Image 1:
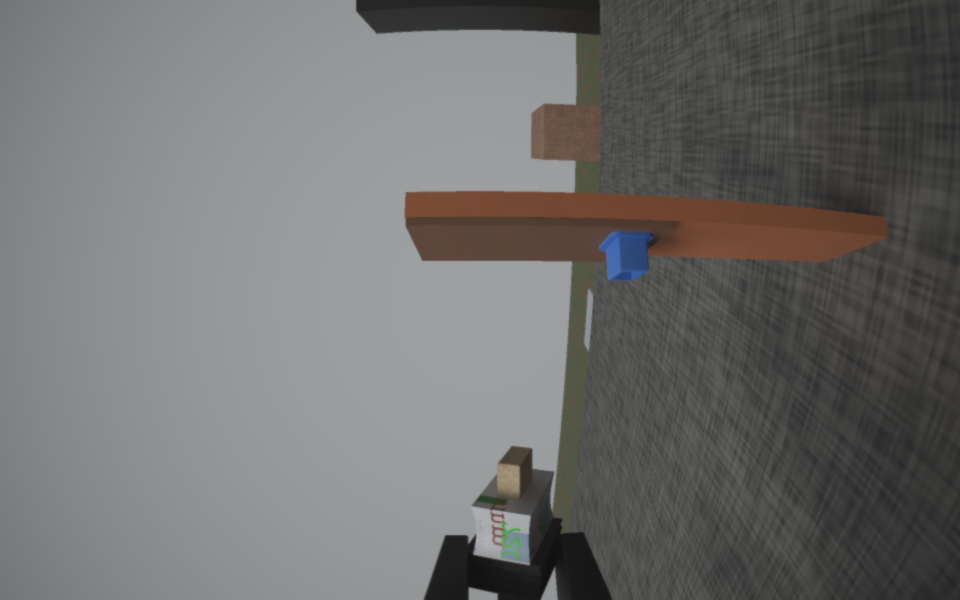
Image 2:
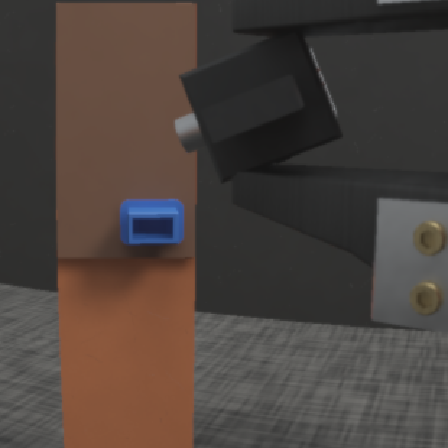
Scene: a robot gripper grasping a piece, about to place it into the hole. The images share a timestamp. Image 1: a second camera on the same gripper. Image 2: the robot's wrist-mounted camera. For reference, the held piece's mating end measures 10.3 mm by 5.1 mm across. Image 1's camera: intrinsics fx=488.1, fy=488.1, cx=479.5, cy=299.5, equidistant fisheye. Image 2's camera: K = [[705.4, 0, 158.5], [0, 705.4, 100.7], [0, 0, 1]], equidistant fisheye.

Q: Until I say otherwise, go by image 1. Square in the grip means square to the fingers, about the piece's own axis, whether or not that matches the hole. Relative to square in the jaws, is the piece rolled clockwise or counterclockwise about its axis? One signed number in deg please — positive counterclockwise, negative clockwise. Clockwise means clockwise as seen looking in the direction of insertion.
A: +21
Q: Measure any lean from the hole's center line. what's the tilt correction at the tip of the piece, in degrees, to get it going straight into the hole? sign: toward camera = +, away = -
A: -16°
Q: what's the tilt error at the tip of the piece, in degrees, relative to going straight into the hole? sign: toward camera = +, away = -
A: +16°
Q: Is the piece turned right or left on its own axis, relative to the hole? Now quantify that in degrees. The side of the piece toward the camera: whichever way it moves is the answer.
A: Left, 22°
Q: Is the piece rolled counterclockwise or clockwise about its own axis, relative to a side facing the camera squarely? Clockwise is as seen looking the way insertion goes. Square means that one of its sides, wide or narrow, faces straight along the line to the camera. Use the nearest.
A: Counterclockwise
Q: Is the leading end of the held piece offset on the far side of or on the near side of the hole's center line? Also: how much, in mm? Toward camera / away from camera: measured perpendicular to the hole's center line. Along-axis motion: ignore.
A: Near side, 30 mm
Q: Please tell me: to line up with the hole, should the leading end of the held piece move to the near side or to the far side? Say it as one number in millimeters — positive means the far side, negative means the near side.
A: +30
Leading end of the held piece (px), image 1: (515, 455)
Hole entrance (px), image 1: (627, 276)
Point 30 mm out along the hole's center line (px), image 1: (631, 381)
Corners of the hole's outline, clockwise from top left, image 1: (612, 279), (623, 271), (643, 272), (631, 279)
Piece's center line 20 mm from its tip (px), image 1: (515, 528)
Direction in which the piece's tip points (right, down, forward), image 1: [-0.03, -0.99, -0.12]
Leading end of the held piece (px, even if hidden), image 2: (275, 99)
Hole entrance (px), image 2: (153, 228)
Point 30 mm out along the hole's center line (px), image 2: (157, 252)
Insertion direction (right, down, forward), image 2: [-0.04, 0.00, 1.00]
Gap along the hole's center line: 46 mm
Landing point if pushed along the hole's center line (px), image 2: (240, 100)
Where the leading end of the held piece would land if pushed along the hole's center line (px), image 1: (514, 254)
